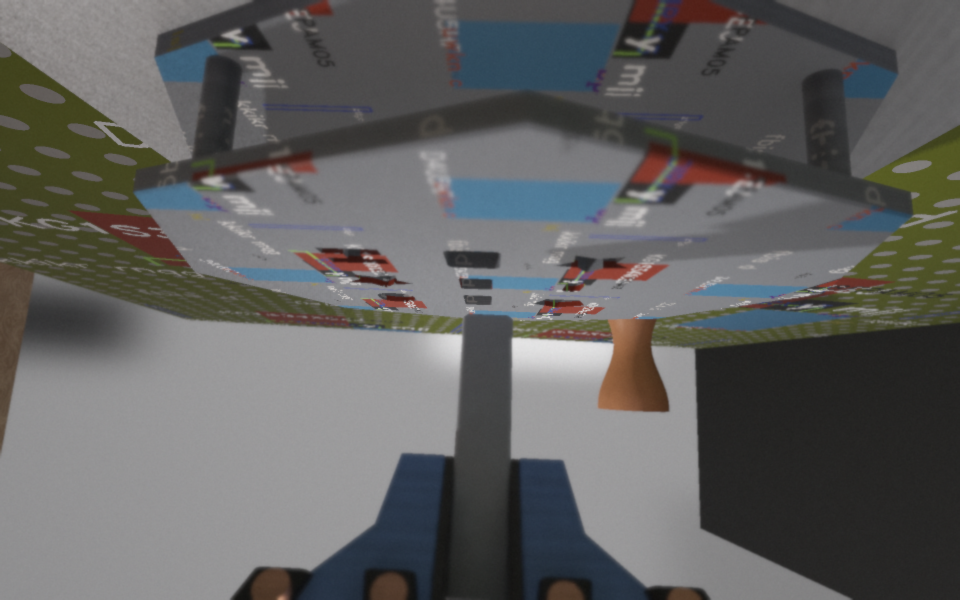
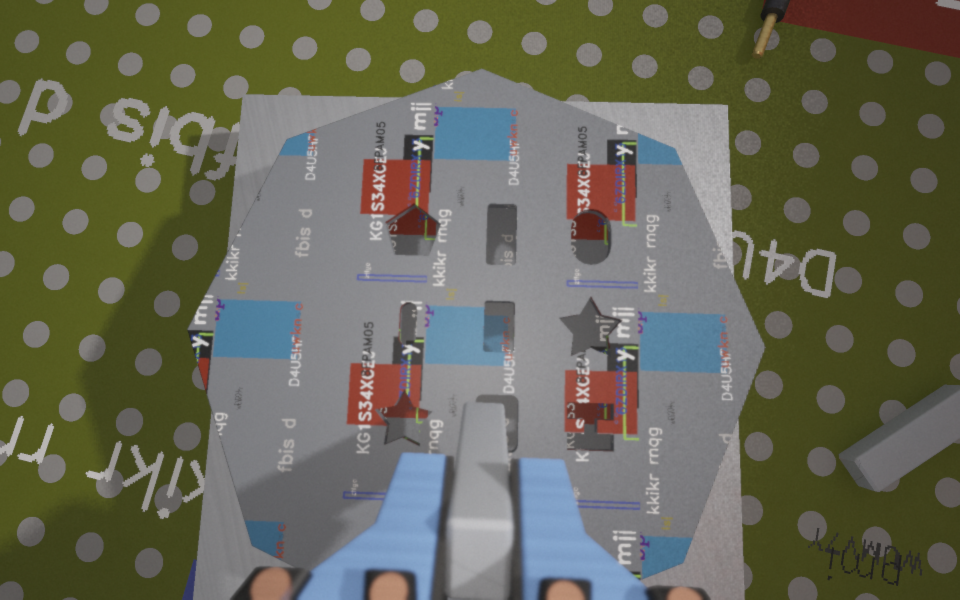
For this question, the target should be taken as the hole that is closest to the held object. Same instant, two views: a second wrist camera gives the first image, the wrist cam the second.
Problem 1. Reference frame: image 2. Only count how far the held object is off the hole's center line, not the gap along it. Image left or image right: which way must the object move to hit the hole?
Image right
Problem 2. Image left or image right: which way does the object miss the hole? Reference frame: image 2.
Image left
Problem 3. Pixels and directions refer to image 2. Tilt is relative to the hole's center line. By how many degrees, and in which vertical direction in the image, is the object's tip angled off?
17° up
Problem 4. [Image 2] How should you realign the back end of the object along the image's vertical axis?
Tilt it up
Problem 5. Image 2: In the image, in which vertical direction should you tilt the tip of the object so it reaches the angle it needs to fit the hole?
Down
